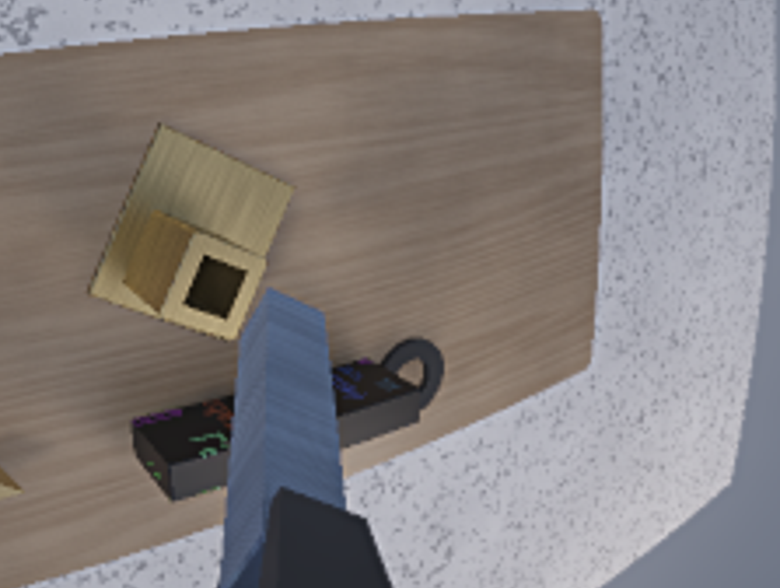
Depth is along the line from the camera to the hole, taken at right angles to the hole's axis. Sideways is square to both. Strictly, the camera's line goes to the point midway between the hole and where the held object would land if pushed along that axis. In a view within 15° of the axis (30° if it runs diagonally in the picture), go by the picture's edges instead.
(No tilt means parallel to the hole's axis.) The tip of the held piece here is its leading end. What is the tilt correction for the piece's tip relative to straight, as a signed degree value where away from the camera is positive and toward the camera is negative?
-20.5°

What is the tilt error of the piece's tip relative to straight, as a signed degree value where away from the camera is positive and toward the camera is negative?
+20.5°

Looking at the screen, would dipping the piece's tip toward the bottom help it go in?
Yes
